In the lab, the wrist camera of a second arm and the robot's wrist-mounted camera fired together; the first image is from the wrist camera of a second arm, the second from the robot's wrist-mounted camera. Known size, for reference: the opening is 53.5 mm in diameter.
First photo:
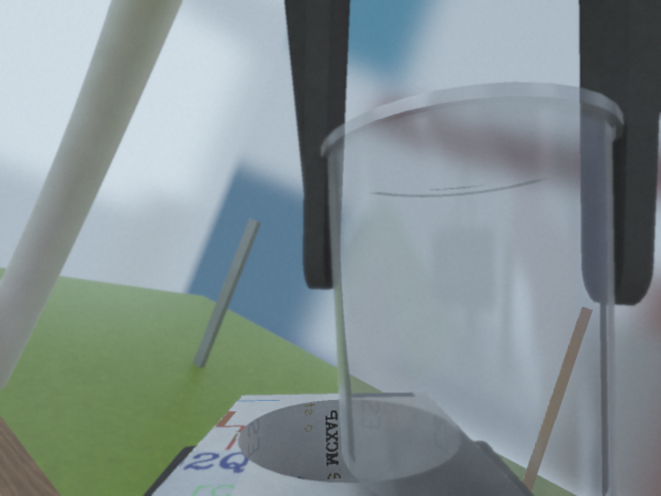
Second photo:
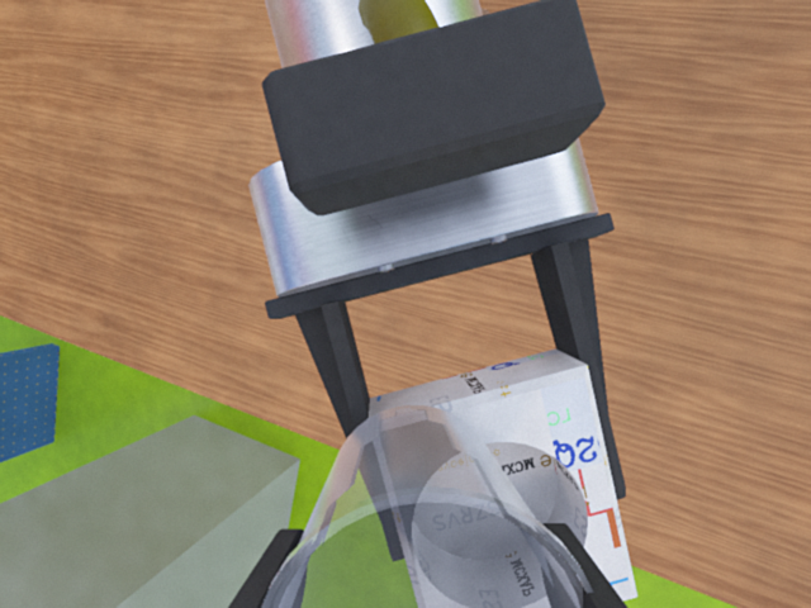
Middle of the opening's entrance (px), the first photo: (347, 429)
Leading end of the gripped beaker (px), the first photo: (463, 452)
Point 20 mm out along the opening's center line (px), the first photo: (345, 347)
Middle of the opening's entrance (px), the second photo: (500, 528)
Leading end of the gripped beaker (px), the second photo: (413, 485)
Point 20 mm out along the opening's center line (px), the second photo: (521, 573)
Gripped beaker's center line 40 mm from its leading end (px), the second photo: (422, 581)
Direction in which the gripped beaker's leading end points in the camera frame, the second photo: [-0.03, -0.08, 1.00]
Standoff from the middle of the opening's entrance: 2.7 mm
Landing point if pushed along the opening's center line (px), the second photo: (413, 480)
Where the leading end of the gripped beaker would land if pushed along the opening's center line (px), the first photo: (464, 467)
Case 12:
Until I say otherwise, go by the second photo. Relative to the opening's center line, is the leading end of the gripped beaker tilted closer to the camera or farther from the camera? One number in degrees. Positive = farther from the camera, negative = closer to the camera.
1
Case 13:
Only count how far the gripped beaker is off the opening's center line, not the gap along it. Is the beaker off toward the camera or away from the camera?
toward the camera
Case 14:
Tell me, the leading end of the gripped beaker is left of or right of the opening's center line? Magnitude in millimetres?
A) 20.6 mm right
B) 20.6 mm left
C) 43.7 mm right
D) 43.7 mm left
B
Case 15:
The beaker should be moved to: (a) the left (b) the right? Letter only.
b
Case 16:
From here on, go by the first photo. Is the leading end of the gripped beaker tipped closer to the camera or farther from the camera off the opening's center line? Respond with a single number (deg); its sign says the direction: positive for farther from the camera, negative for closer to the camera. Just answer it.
1
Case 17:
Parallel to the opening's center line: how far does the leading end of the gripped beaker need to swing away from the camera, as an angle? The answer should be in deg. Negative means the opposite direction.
-1
